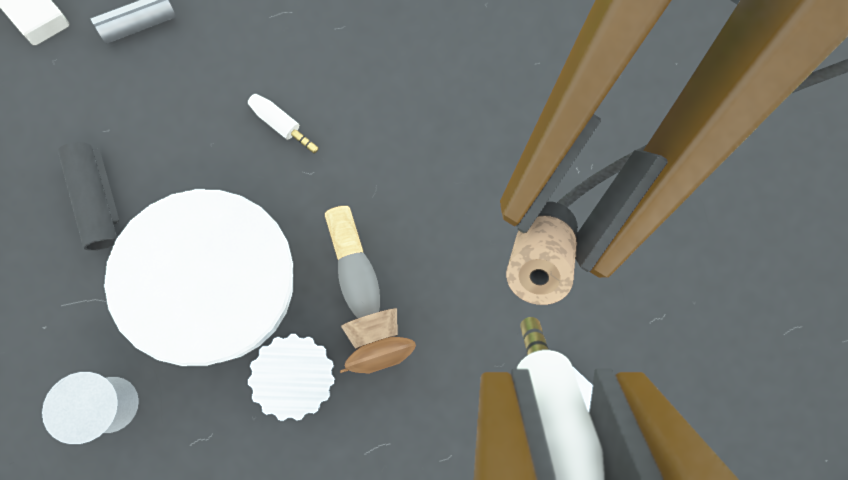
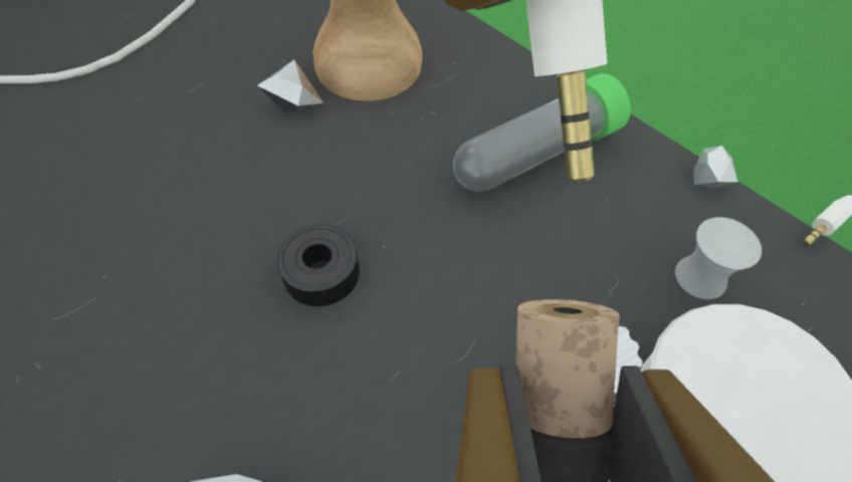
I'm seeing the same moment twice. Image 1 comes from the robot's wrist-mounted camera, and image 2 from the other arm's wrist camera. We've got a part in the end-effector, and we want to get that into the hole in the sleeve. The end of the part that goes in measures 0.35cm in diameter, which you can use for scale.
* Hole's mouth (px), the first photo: (539, 277)
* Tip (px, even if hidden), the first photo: (529, 323)
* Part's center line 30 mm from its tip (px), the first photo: (566, 452)
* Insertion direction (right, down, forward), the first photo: [0.27, -0.46, 0.85]
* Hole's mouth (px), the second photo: (567, 310)
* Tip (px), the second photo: (580, 179)
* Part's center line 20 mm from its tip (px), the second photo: (565, 18)
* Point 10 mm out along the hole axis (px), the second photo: (571, 238)
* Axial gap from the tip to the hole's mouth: 18 mm
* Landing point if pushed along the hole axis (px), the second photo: (573, 312)
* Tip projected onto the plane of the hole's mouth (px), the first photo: (539, 272)

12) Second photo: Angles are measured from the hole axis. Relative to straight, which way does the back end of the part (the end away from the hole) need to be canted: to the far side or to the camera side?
Far side

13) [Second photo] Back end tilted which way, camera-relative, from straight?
Toward the camera.

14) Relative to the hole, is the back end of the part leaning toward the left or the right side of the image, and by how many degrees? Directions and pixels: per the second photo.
Toward the left side, 8.3 degrees

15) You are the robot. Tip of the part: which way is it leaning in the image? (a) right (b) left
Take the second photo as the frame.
a

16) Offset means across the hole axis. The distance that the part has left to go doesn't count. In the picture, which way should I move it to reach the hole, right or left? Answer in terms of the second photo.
left

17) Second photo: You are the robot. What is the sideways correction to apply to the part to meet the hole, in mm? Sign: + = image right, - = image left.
-1 mm

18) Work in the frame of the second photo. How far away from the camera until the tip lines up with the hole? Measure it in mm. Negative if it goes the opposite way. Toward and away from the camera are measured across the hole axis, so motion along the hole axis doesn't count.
1

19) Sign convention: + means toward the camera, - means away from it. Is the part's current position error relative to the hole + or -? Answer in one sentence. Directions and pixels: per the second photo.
The error is +.

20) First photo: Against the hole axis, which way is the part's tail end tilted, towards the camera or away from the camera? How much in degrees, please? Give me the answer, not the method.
Towards, 5.0°

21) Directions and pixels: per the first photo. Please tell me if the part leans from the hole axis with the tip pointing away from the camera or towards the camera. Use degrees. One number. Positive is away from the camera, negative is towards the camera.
5.0

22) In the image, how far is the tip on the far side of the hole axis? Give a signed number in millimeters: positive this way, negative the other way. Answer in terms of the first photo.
-1

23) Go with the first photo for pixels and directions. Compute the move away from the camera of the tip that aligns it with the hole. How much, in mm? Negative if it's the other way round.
1
